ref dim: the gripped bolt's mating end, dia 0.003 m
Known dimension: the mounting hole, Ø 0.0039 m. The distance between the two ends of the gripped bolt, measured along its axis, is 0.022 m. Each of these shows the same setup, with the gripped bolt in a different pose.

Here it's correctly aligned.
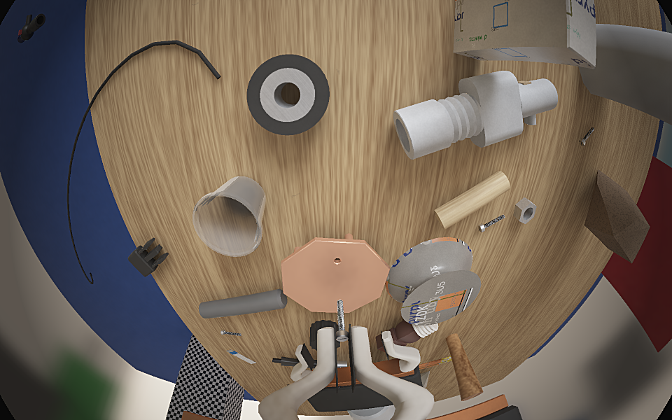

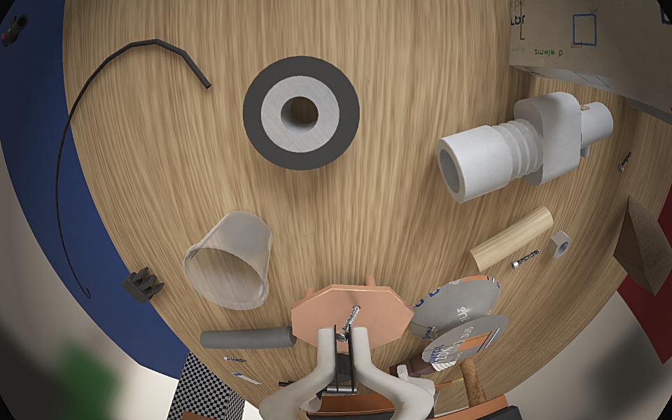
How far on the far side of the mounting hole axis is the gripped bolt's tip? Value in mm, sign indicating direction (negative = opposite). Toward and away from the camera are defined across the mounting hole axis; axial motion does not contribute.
-1.3
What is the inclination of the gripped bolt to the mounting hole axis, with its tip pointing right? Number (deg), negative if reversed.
22.0
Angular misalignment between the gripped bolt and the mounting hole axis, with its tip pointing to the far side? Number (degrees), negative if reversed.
14.0
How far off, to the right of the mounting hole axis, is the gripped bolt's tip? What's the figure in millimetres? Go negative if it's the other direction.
0.3
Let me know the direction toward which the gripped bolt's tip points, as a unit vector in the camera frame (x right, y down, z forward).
[0.40, -0.30, 0.87]

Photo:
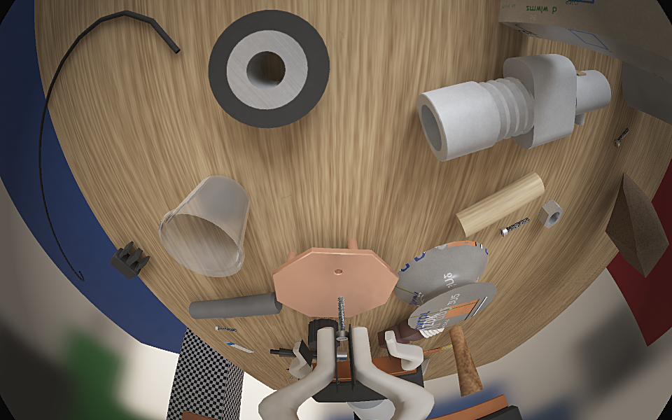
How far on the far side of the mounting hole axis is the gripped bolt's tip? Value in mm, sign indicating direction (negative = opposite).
6.1
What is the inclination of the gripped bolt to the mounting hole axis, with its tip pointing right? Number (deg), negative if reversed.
1.2
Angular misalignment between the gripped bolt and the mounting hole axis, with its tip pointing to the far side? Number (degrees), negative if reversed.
0.1
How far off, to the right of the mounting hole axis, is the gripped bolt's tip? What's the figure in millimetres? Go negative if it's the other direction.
0.4
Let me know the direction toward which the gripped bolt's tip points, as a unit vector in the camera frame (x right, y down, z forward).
[-0.01, -0.63, 0.78]

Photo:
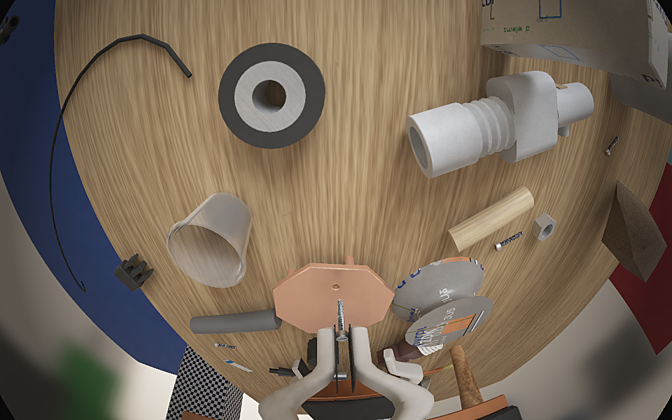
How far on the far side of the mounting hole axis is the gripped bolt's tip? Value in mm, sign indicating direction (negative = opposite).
0.8
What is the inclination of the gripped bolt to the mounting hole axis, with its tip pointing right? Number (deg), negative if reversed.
-0.5
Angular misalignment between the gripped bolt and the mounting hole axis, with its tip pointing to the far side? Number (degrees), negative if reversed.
2.3
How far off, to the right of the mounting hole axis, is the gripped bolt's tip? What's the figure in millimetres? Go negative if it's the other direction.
1.7
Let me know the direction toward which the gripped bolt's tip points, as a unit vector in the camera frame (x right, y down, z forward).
[-0.04, -0.51, 0.86]

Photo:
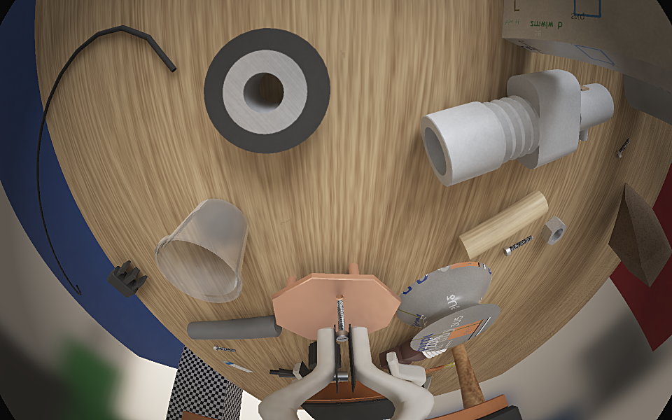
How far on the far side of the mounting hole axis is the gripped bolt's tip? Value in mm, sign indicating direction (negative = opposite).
3.3
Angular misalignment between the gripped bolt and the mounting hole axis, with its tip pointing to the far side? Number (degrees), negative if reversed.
4.7
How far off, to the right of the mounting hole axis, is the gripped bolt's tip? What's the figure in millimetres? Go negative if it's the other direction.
0.1
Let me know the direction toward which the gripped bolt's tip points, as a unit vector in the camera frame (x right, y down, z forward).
[-0.04, -0.51, 0.86]

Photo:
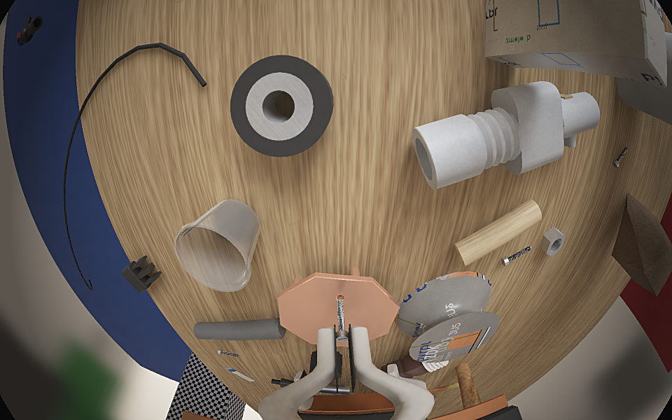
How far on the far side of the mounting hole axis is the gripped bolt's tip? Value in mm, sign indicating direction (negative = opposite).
-2.7
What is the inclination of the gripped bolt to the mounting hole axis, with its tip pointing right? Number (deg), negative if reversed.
-3.9
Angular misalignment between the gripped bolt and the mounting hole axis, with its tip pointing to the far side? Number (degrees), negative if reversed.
-1.6
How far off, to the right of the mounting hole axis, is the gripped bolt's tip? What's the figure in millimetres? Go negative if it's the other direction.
-0.2
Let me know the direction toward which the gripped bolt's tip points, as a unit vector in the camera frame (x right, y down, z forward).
[-0.04, -0.51, 0.86]

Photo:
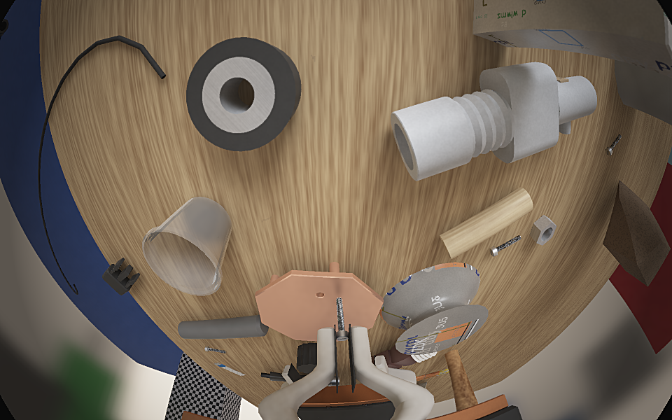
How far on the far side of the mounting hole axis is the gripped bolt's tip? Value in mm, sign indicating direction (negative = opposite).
0.8
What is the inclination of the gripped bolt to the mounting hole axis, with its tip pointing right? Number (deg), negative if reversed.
-1.4
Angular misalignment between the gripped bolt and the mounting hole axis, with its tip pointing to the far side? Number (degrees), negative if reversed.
-3.8
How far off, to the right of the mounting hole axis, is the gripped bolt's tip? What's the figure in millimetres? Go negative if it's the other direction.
9.2
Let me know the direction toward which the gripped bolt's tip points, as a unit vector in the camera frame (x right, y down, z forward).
[-0.06, -0.60, 0.80]
